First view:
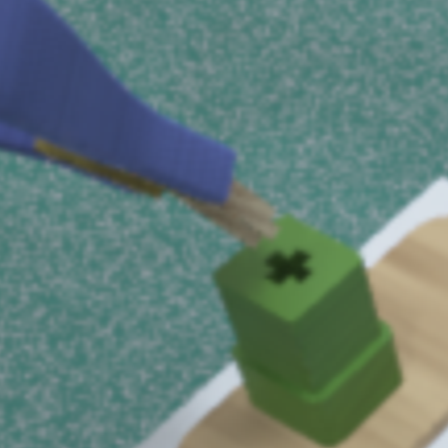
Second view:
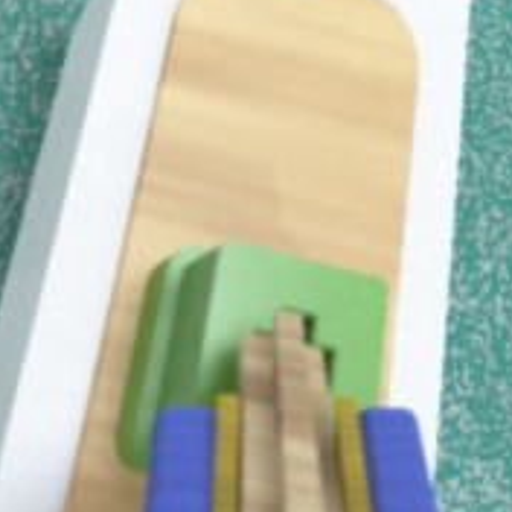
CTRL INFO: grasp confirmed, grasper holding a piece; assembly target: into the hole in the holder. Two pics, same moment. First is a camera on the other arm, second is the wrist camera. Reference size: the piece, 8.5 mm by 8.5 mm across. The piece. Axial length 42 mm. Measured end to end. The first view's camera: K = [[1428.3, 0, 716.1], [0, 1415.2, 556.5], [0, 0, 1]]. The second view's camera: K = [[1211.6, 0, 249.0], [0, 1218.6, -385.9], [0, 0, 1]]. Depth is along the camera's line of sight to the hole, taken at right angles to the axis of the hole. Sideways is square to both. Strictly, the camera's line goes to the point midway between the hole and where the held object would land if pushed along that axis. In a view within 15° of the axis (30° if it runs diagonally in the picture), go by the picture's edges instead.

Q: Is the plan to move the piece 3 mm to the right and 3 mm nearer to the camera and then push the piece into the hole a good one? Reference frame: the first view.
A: No. Tilt the piece's rear end 27° to the right and 9° further from the camera, pivoting on its leading end. Then make that move, and push it straight in.
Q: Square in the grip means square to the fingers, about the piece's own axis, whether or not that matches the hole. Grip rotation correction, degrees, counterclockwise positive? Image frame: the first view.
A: +13°
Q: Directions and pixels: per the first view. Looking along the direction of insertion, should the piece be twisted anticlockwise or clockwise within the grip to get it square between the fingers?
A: anticlockwise
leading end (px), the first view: (260, 227)
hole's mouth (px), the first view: (288, 265)
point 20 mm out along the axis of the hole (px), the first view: (263, 188)
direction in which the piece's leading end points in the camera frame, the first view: [0.34, 0.24, 0.91]
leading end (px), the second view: (280, 353)
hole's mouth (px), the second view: (293, 360)
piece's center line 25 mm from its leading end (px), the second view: (287, 473)
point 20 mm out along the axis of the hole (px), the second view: (348, 349)
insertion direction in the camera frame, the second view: [-0.25, 0.55, 0.80]
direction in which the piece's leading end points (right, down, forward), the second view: [0.00, 0.18, 0.98]
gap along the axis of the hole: 9 mm
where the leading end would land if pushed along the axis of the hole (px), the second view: (260, 358)
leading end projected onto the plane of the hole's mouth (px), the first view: (271, 259)
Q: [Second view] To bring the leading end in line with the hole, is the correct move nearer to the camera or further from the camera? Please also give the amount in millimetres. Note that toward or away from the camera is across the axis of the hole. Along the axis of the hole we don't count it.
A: further, 4 mm
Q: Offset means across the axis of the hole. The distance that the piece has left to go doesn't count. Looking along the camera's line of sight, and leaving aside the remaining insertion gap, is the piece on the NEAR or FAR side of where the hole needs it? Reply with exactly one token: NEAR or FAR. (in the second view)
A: NEAR
